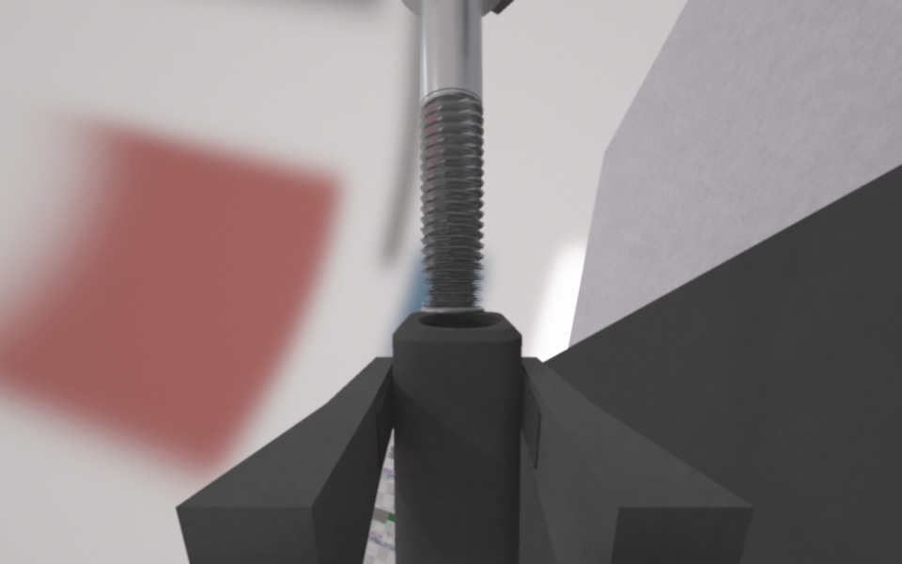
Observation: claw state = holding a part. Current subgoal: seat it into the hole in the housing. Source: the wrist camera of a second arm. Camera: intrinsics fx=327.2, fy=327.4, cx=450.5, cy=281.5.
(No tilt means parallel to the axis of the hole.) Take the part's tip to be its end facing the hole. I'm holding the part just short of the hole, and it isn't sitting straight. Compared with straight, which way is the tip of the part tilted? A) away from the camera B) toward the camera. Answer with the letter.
B

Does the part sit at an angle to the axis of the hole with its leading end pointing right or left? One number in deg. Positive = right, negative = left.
0

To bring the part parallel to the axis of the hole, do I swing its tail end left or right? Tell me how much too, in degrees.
0°

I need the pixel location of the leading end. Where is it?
(452, 312)

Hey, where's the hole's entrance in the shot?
(459, 319)

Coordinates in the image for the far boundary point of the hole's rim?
(459, 314)

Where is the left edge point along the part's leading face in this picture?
(423, 312)

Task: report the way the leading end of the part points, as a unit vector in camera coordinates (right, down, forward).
[0.01, 1.00, -0.04]

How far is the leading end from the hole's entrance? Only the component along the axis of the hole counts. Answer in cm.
0.19 cm

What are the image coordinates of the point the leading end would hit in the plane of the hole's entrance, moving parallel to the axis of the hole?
(452, 318)

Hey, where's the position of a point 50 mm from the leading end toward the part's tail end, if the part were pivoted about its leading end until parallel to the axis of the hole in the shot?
(452, 142)
